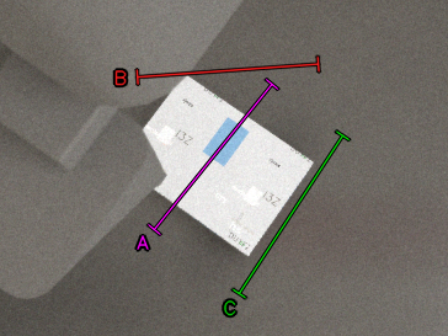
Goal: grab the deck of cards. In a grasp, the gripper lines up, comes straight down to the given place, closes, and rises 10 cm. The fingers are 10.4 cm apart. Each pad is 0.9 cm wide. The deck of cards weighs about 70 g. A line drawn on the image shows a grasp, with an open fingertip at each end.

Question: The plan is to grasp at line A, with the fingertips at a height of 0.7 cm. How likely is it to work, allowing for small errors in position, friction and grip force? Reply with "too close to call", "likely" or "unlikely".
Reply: likely
